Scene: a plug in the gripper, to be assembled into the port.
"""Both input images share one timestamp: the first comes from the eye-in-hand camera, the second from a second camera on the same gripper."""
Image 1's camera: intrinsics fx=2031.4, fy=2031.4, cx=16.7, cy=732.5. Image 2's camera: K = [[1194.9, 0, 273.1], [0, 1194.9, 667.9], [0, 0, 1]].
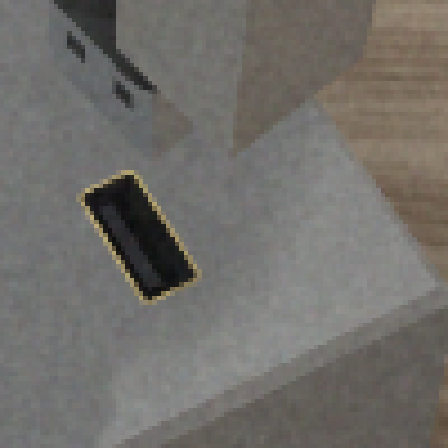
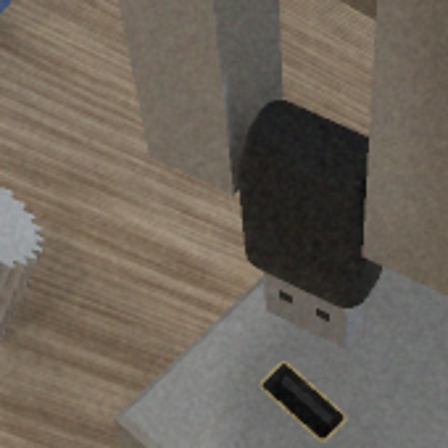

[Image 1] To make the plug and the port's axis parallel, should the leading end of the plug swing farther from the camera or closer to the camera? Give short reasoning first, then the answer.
If it were straight, the plug would be seen about 38° from end-on
It's seen about 33° from end-on
Its rear end leans 38 - 33 = 5° closer to the camera, so its leading end points farther from the camera
Answer: closer

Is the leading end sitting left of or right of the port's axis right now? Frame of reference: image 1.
left

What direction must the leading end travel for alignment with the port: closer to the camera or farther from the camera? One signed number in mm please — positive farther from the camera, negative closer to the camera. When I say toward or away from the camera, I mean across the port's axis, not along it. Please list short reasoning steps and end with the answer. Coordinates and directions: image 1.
Image 1: leading end at (121, 96), port at (138, 236)
Image 2: leading end at (313, 317), port at (303, 401)
Let g be the gap along the axis, d the offset away from image 1's camera, and s the offset to the right in image 1
s ≈ -0.6 mm
In image 1 it looks 10.6 mm out along the axis: 0.57 g + 0.82 d = 10.6
In image 2 it looks 10.8 mm out along the axis: 0.41 g - 0.77 d - 0.49 s = 10.8
Solving: g = 21.6 mm, d = -2.1 mm
Answer: 2.1

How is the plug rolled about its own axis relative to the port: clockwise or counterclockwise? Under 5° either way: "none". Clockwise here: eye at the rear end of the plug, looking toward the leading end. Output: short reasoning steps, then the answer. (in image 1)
Across its leading end, its midline runs from (99, 113) to (143, 79)
Matched to the port, that would run from (95, 108) to (147, 84)
So it's rolled about 13° counterclockwise
Answer: counterclockwise
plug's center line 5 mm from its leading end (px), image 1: (122, 58)
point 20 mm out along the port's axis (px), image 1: (129, 86)
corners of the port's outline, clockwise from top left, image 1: (80, 196), (131, 171), (198, 277), (146, 302)
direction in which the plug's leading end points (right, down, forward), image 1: [0.04, 0.26, 0.96]
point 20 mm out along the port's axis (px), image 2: (314, 338)
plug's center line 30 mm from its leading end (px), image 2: (312, 162)
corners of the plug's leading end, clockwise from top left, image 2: (282, 284), (362, 323), (345, 350), (265, 311)
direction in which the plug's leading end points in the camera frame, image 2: [0.04, 0.26, 0.96]
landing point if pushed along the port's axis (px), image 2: (301, 387)
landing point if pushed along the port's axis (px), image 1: (133, 257)

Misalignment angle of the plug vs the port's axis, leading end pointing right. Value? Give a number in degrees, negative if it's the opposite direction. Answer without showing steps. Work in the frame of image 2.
6

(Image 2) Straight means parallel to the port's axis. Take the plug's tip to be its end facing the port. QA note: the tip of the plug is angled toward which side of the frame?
Right
